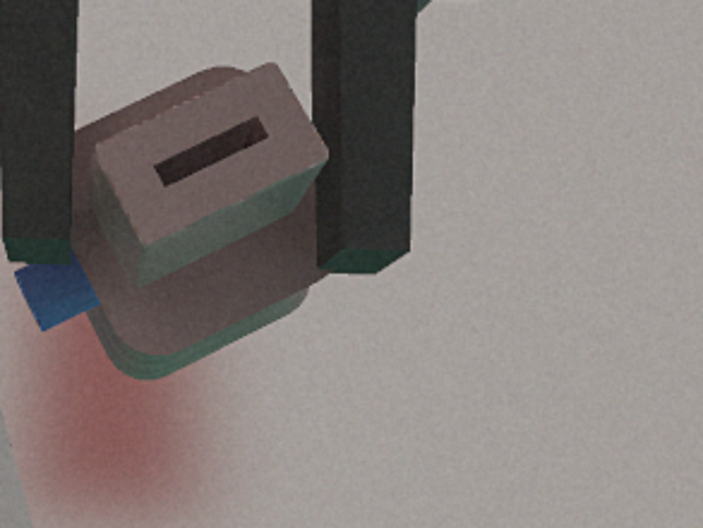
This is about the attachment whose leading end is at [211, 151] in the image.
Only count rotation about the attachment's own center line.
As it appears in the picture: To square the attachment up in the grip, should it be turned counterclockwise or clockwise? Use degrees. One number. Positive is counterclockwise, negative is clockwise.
-28
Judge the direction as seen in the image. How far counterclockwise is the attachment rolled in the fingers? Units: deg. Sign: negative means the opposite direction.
+28
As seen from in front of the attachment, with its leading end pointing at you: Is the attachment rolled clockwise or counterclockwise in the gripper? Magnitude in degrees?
28 degrees counterclockwise
